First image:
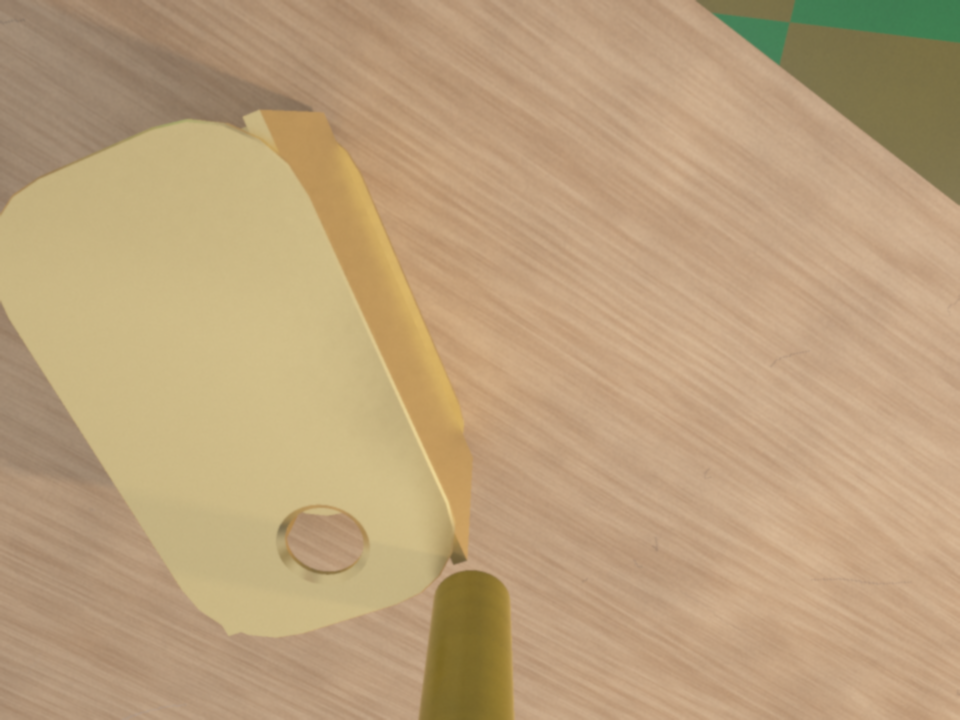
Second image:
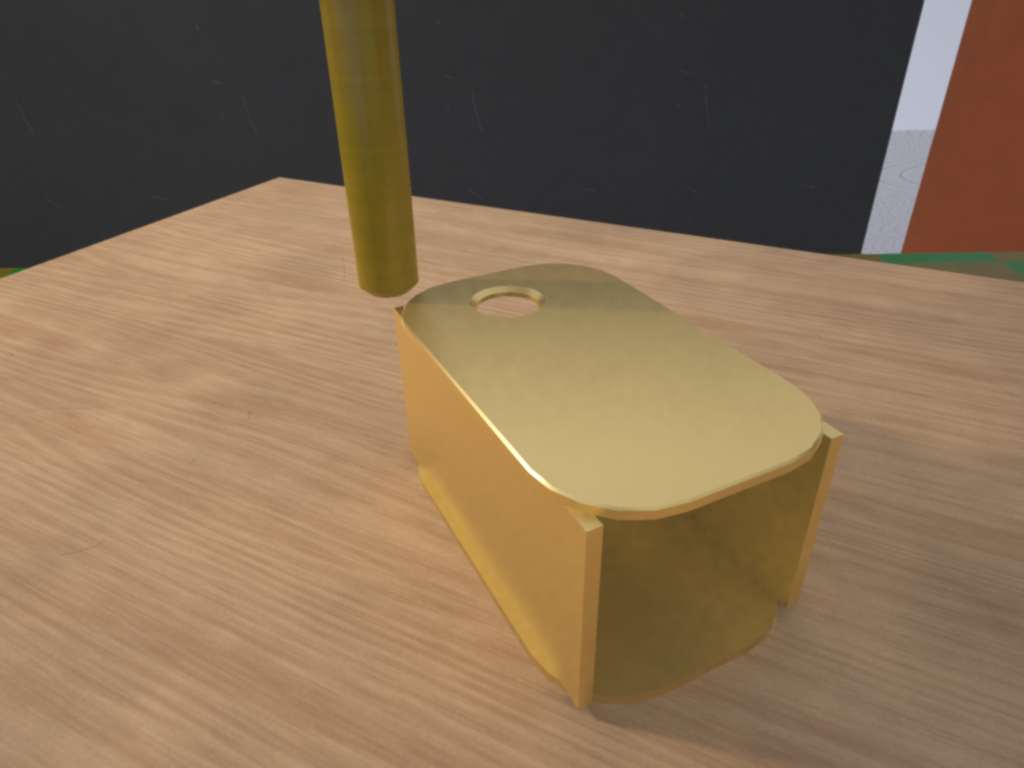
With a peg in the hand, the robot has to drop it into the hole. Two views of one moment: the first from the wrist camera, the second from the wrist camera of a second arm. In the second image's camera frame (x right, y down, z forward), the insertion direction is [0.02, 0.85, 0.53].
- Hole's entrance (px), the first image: [323, 545]
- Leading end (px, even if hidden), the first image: [472, 595]
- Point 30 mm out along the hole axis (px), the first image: [276, 663]
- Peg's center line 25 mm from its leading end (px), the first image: [467, 696]
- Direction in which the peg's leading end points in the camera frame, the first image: [0.02, -0.34, 0.94]
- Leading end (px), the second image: [389, 288]
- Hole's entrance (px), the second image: [507, 300]
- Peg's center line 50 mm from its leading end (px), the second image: [365, 74]
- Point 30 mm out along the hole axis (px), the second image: [504, 176]
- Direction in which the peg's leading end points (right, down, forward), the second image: [0.02, 0.85, 0.53]
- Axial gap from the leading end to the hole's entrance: 0.2 mm
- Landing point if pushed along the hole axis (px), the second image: [389, 289]
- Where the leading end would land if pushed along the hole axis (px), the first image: [472, 594]
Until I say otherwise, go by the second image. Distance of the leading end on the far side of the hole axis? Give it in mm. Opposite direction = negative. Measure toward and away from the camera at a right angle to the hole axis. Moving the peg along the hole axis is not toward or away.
11.4
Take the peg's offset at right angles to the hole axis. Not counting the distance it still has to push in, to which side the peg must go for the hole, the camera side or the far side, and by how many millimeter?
To the camera side, 11.4 mm.
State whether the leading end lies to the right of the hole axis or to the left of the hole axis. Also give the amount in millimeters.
Left, 28.8 mm
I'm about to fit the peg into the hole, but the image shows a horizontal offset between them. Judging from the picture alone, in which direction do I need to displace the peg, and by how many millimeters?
Right, 28.8 mm.
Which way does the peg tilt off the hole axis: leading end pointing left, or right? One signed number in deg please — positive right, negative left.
0
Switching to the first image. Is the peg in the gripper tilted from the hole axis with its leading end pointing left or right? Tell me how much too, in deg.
0°
